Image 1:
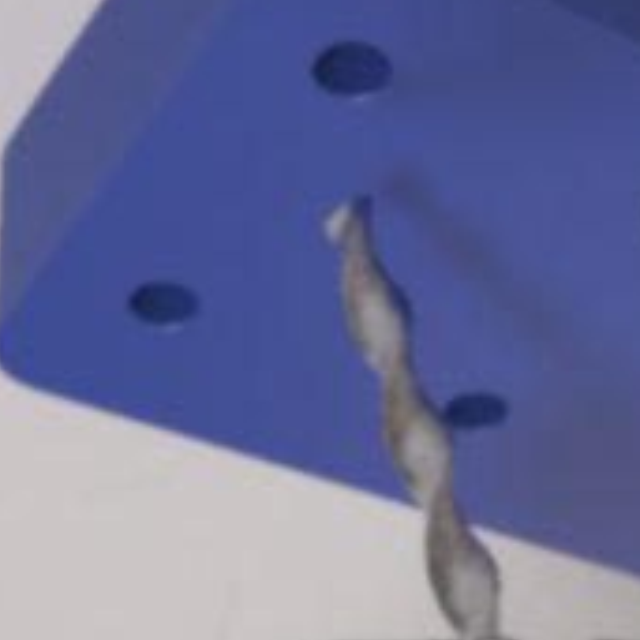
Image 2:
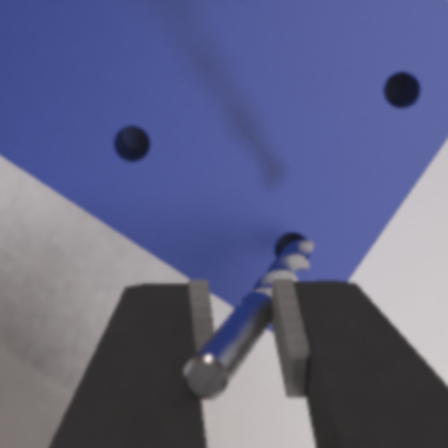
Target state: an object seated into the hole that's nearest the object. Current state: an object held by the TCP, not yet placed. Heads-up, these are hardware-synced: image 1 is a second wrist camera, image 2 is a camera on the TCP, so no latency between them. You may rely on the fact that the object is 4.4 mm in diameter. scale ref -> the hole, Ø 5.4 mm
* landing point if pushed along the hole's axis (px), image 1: (342, 91)
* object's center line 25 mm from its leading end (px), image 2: (274, 287)
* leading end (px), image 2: (301, 251)
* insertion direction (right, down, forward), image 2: [-0.01, -0.18, 0.98]
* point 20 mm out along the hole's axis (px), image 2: (299, 275)
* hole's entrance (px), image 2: (292, 249)
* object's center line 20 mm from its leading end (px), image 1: (421, 440)

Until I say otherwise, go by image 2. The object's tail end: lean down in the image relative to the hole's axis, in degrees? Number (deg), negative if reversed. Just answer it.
0
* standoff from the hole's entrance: 11.7 mm
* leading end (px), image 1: (348, 215)
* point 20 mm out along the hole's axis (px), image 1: (363, 290)

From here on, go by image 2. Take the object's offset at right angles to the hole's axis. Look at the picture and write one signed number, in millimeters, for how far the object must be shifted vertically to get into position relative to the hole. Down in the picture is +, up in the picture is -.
+1.9 mm

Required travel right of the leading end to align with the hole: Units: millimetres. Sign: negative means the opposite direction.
-0.8

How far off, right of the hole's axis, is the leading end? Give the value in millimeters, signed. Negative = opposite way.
0.8
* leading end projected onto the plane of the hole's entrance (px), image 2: (297, 237)
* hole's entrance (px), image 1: (352, 71)
